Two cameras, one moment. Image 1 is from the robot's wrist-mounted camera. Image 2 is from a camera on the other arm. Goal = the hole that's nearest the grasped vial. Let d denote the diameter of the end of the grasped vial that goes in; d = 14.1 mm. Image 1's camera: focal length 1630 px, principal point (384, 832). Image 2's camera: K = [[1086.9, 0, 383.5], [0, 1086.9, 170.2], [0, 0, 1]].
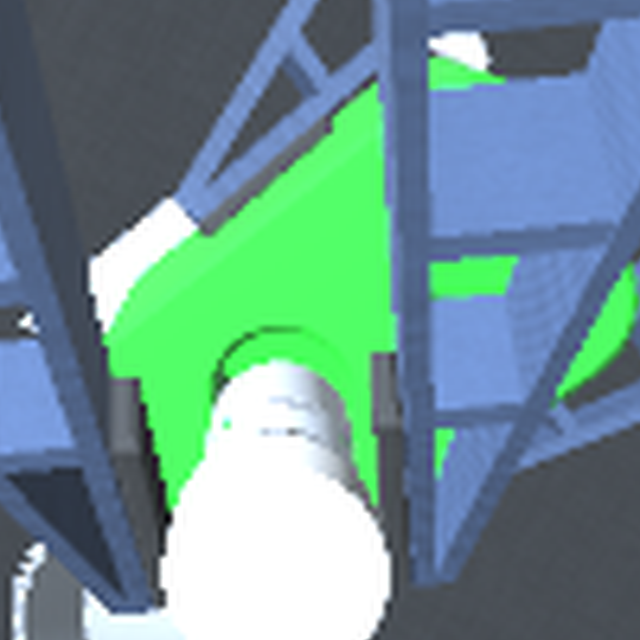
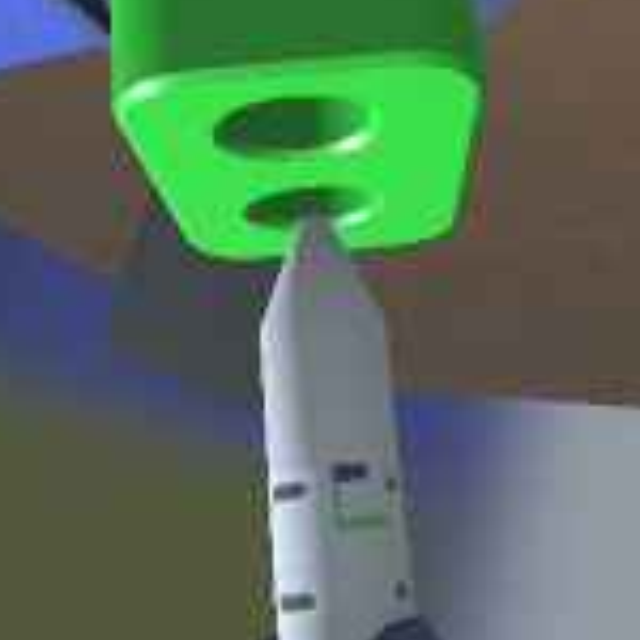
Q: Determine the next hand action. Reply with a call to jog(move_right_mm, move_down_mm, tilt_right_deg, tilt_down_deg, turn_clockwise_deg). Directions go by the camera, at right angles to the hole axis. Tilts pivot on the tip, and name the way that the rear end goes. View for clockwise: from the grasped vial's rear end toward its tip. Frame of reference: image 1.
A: jog(0.0, 0.0, 0, 0, 0)
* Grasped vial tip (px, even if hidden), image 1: (282, 405)
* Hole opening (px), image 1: (282, 403)
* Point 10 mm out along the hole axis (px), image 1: (282, 424)
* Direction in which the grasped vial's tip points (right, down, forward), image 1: [-0.05, -0.45, 0.89]
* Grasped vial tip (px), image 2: (313, 220)
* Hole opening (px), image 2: (313, 209)
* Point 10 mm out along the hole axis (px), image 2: (319, 292)
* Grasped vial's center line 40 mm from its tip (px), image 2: (343, 583)
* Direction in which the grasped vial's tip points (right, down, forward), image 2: [-0.10, -0.94, 0.34]
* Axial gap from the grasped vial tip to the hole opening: 1 mm
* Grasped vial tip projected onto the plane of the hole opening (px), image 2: (313, 209)
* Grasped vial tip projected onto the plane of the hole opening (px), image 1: (282, 403)
